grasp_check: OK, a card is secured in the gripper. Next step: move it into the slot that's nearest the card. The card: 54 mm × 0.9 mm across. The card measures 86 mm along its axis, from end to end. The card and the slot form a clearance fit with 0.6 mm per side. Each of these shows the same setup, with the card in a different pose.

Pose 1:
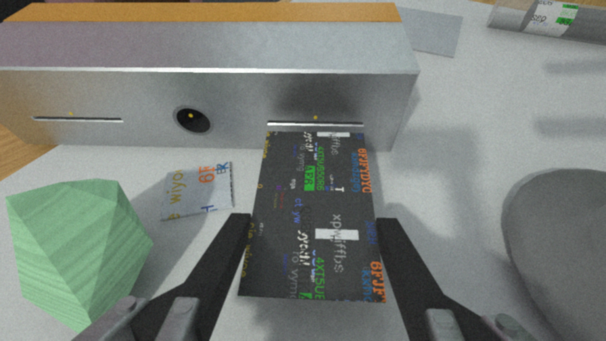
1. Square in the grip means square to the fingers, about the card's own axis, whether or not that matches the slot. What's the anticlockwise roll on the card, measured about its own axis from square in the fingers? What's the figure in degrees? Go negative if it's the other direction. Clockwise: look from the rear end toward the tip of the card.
0.0
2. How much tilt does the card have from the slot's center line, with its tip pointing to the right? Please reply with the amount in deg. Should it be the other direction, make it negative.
0.0
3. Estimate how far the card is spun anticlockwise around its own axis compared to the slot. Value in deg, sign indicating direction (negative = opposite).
0.0
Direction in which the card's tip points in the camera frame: [0.05, -0.79, 0.61]

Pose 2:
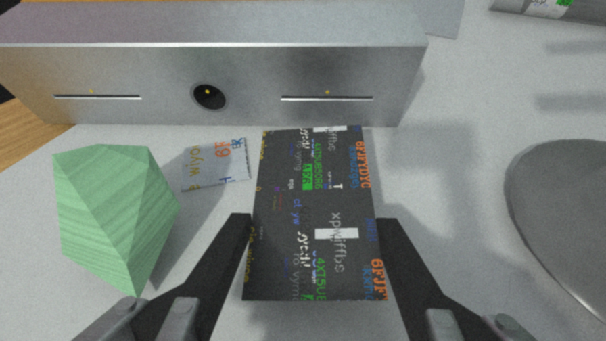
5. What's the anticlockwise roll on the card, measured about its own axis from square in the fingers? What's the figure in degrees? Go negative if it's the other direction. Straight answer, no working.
4.7
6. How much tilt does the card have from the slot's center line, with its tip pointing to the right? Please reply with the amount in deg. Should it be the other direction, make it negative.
-1.1
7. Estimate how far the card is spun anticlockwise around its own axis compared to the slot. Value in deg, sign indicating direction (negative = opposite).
4.7
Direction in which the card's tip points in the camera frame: [0.01, -0.83, 0.56]

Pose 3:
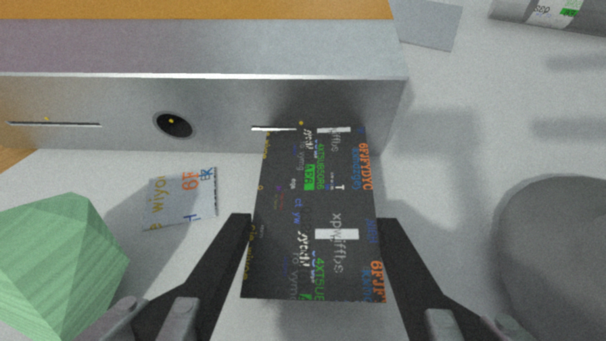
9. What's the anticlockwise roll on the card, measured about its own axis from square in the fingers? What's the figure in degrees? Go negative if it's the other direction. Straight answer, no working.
4.9
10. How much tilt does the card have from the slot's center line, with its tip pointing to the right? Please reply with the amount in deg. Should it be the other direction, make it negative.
0.0
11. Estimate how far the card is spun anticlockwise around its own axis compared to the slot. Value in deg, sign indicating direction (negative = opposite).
4.9
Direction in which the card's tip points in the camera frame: [0.04, -0.82, 0.57]

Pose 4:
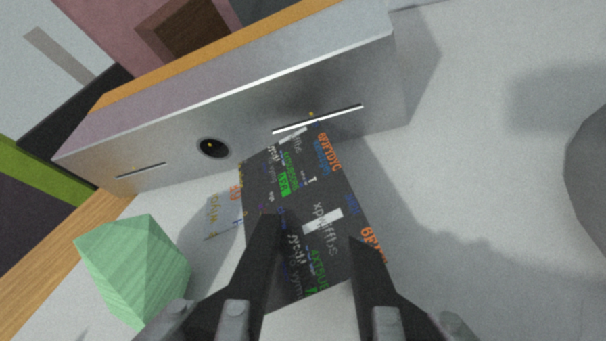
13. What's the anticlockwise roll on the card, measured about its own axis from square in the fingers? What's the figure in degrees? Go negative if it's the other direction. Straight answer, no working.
25.2
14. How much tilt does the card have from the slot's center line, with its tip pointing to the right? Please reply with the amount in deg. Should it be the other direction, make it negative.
-15.4
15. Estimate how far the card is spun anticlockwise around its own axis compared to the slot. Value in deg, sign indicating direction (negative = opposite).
1.7
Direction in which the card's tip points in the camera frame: [-0.23, -0.69, 0.68]

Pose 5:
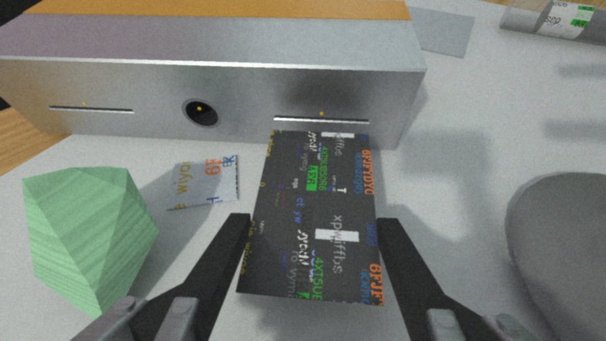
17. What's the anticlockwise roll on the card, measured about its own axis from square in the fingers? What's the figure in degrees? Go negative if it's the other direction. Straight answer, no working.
0.0
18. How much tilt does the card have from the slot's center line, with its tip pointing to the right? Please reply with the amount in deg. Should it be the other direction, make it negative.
0.1
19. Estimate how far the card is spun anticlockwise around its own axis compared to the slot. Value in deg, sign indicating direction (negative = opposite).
0.0
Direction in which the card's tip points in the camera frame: [0.09, -0.79, 0.60]
